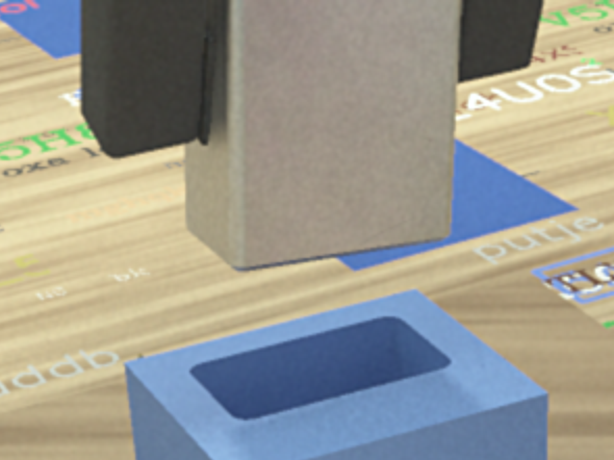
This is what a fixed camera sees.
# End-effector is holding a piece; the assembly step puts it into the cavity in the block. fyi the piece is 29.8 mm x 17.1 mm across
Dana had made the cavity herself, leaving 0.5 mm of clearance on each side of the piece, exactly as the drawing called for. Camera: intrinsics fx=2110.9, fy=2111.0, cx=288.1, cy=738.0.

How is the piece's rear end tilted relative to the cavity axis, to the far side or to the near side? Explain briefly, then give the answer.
If it were straight, the piece would be seen about 67° from end-on
It's seen about 71° from end-on
Its rear end leans 71 - 67 = 4° to the far side, so its tip points to the near side
=> far side
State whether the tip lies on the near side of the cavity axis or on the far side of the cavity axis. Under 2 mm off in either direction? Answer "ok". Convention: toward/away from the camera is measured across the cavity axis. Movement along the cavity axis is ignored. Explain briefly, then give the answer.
Tip at (317, 236), cavity at (319, 366)
Gap along the axis ≈ 18.0 mm
Pushed straight in, it lands at (325, 368)
Its miss has a component of 2.4 px to the near side
Scale that way ≈ 3.46 px/mm
Offset = 2.4 / 3.46 = 0.7 mm
=> ok
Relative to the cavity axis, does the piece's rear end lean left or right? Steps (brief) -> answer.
Tip at (317, 236)
20 mm back along its center line: (319, 74)
If it were straight, that would be at (308, 77)
The difference has a component of 11.1 px right
At about 8.39 px/mm, that's 11.1 / 8.39 = 1.3 mm
Its rear end leans asin(1.3 / 20) = 4° that way, so its tip points left
=> right
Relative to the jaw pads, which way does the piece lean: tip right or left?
left
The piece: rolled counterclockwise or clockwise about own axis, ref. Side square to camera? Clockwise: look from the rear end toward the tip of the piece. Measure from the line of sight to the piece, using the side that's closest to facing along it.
counterclockwise
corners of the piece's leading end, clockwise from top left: (190, 232), (391, 203), (446, 240), (238, 272)
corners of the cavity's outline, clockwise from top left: (184, 367), (395, 313), (458, 365), (238, 423)
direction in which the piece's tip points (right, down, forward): [0.00, 0.84, 0.54]
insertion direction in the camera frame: [0.06, 0.81, 0.59]
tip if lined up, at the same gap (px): (312, 234)
